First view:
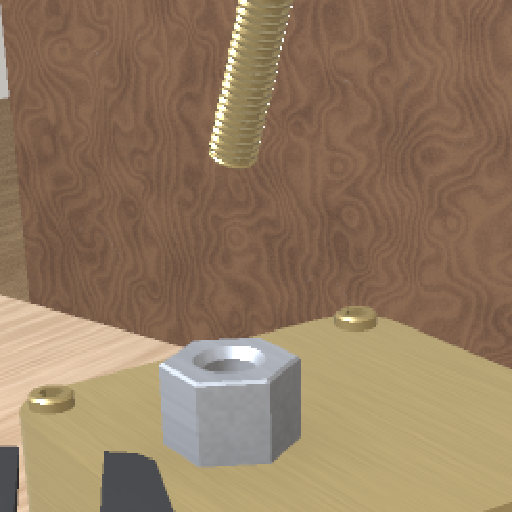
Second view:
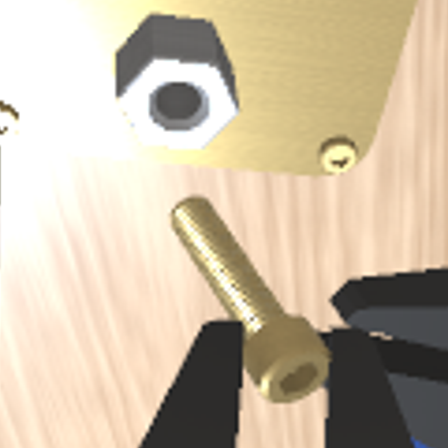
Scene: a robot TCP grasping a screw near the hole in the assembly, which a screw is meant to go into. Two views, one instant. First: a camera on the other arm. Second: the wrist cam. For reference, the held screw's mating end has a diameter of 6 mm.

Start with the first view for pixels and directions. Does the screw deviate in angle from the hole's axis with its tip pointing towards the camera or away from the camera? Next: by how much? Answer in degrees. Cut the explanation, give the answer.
away, 16°
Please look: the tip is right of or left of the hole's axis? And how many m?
right, 0.0012 m
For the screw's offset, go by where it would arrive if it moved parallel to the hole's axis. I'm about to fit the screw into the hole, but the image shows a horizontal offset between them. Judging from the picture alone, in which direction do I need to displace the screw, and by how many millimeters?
Left, 1.2 mm.
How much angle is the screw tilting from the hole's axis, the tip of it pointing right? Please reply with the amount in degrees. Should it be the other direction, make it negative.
-13
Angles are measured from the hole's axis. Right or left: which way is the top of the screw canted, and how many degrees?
Right, 13 degrees
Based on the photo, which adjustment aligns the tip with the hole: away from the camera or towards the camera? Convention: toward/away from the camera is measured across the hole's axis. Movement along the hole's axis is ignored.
towards
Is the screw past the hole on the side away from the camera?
Yes
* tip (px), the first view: (232, 156)
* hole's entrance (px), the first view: (229, 359)
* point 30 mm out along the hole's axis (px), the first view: (220, 113)
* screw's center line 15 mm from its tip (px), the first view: (258, 35)
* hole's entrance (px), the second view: (179, 106)
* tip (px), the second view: (189, 212)
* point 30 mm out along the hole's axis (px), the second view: (193, 250)
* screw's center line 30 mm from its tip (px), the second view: (296, 374)
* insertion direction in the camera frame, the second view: [-0.17, -0.75, 0.64]
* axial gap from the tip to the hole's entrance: 0.0247 m
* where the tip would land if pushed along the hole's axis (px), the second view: (177, 96)
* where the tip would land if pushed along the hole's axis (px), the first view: (238, 355)
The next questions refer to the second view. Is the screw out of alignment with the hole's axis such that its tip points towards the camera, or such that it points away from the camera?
towards
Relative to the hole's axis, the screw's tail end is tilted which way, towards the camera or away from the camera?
away
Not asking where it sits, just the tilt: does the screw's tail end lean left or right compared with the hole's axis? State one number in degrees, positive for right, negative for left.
20
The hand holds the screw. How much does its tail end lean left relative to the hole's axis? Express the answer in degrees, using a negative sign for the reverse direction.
-20
